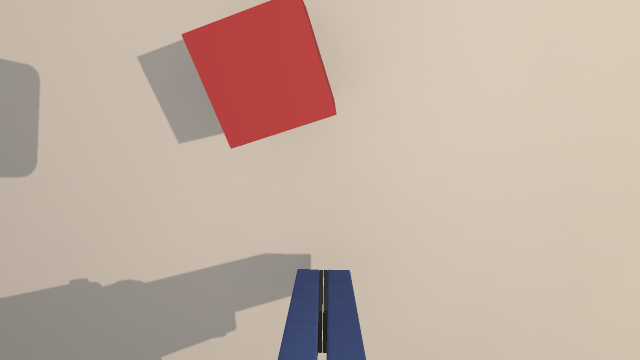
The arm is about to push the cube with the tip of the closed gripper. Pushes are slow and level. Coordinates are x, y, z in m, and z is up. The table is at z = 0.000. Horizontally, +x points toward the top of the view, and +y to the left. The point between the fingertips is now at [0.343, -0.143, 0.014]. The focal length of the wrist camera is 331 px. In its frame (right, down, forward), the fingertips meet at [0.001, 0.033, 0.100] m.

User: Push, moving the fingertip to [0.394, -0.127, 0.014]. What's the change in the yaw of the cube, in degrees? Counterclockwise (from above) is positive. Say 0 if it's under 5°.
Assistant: -19

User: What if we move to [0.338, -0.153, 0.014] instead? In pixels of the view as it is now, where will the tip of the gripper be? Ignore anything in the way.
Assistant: [355, 303]

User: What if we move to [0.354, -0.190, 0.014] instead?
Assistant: [487, 259]

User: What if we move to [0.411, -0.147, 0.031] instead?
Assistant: [345, 44]
